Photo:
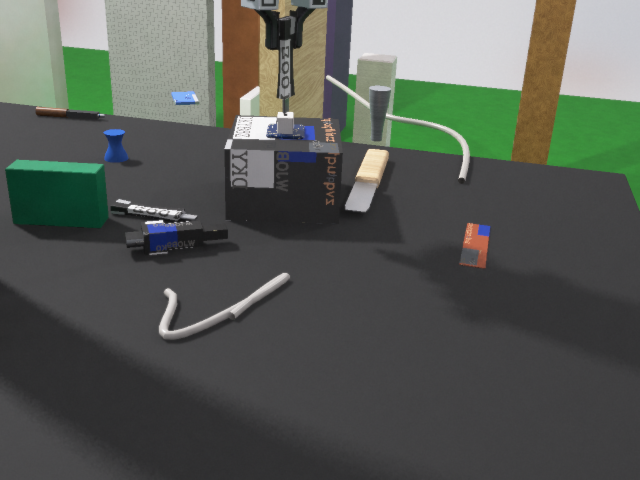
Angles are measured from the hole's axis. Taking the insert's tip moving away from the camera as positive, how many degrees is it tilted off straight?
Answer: 4°
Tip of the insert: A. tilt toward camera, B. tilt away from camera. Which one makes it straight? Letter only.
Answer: A
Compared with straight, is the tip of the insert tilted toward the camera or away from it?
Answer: The tip is tilted 4° away from the camera.
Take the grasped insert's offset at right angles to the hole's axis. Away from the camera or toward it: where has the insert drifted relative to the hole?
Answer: Toward it
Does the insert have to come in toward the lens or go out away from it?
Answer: out
